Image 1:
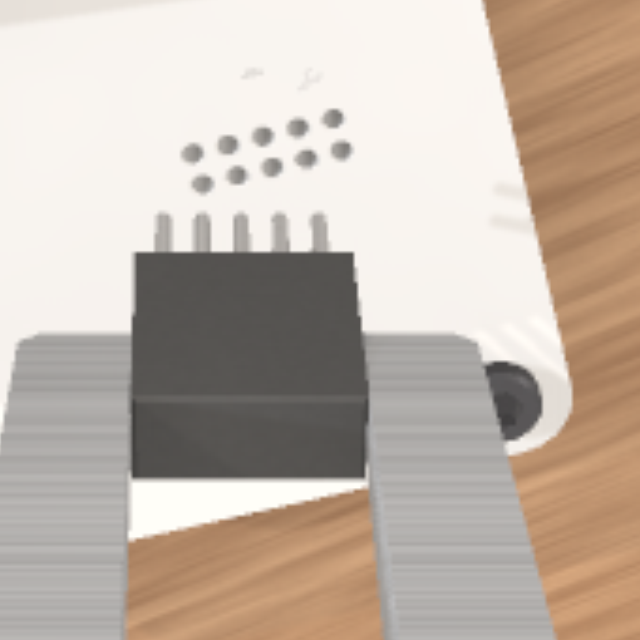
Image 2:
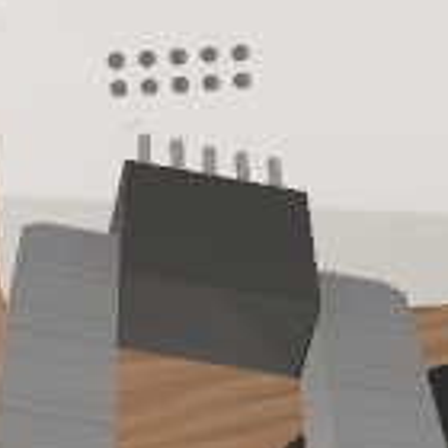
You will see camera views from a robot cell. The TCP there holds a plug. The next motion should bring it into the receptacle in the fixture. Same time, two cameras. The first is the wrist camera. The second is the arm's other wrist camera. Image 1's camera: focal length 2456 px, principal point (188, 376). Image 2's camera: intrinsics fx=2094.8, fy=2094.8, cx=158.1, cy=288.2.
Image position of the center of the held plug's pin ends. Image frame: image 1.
(240, 235)
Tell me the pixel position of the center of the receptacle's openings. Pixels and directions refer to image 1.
(267, 153)
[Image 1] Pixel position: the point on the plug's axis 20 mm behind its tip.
(248, 409)
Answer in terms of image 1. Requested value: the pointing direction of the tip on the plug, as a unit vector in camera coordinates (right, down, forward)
[0.00, -0.56, 0.83]
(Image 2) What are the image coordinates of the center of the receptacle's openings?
(179, 71)
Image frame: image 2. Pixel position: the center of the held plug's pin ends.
(205, 165)
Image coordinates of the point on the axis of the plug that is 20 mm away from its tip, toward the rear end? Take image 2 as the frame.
(211, 303)
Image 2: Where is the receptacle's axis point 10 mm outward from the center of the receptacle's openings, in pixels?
(180, 130)
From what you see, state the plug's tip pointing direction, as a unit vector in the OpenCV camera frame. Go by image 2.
[0.00, -0.53, 0.85]
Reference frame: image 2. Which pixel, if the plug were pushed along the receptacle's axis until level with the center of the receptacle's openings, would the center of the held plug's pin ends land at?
(202, 85)
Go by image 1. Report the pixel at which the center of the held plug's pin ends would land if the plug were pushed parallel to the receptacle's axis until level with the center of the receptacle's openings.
(237, 142)
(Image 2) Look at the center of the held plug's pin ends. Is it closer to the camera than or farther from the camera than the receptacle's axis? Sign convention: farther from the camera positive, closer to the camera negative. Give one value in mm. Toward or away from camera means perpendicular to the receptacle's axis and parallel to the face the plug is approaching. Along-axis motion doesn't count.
1.3
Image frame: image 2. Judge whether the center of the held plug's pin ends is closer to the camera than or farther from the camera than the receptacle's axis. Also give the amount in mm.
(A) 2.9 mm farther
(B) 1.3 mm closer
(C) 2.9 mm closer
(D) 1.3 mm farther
D
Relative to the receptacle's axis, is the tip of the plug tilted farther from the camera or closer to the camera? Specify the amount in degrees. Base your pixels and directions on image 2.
farther, 1°
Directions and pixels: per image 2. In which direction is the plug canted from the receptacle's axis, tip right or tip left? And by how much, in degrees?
0°
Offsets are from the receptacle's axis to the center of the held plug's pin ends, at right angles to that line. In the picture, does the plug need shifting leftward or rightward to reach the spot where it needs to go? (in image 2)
It needs shifting leftward.
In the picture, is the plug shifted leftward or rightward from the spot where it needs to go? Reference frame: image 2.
It's shifted rightward.
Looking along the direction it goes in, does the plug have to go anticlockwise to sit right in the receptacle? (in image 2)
Yes
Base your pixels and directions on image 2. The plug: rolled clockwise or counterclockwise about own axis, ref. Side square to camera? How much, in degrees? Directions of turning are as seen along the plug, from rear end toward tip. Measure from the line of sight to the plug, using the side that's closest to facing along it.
clockwise, 14°
